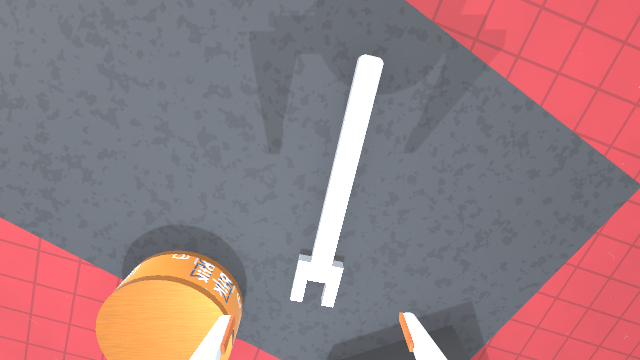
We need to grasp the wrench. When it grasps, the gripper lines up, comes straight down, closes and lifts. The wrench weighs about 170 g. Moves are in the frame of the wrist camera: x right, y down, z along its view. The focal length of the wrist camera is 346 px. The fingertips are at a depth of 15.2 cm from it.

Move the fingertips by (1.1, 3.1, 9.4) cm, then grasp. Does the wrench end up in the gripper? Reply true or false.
false
